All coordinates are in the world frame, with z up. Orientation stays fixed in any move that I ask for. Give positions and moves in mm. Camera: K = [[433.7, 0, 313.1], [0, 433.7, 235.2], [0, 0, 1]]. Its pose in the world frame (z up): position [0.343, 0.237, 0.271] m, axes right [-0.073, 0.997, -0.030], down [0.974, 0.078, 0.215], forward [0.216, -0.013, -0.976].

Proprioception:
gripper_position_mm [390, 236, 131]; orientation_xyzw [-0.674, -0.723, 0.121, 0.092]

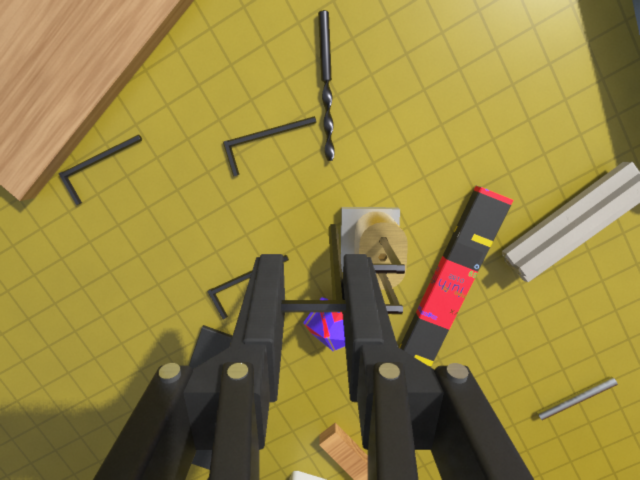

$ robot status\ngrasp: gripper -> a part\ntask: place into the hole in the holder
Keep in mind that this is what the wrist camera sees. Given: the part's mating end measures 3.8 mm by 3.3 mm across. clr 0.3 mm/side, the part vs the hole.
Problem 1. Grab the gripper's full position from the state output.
[390, 236, 131]
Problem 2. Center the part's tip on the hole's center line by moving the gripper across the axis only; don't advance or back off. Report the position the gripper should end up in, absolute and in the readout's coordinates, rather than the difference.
[409, 262, 131]
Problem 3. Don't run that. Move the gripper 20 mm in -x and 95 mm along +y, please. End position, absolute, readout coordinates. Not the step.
[370, 331, 131]
